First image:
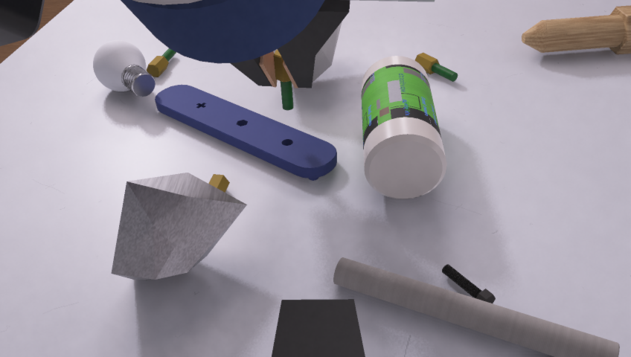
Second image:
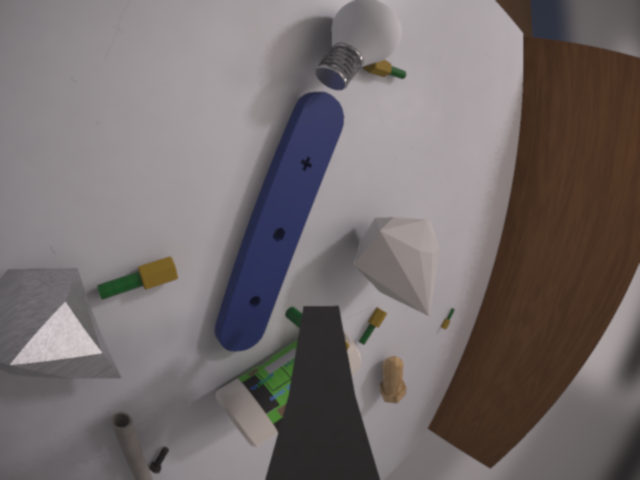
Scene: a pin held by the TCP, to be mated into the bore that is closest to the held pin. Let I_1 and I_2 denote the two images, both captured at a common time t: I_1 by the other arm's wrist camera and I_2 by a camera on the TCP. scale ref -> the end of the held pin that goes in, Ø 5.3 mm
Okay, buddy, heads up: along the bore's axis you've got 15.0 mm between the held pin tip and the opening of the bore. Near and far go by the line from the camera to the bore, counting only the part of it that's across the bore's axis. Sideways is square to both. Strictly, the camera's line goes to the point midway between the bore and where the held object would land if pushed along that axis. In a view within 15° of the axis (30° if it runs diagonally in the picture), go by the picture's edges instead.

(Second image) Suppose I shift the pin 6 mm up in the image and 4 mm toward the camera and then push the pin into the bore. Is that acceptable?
No. That move goes the wrong way. Shift the pin 6 mm down in the image and 4 mm toward the camera. Then push it straight in.
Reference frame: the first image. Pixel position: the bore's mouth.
[287, 142]
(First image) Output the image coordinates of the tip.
[288, 107]
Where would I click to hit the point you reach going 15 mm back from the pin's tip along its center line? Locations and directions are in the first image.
[285, 79]
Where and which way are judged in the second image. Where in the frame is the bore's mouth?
[255, 301]
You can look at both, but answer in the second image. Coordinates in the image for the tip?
[290, 312]
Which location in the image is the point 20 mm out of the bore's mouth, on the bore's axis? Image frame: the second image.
[282, 326]
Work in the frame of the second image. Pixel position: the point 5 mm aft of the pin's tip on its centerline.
[298, 318]
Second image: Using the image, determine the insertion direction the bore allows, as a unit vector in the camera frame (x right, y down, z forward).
[-0.66, -0.33, 0.68]
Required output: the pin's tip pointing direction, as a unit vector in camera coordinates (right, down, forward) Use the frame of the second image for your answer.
[-0.66, -0.33, 0.68]
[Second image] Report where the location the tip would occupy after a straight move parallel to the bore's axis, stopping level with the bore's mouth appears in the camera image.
[269, 295]
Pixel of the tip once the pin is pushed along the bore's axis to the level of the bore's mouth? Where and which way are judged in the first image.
[290, 133]
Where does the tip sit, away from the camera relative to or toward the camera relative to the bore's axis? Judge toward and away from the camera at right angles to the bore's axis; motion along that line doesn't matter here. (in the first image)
away
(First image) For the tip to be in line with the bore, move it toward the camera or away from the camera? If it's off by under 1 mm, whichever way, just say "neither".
toward
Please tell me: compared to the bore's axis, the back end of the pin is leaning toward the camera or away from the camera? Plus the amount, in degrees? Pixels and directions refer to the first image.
0.0°
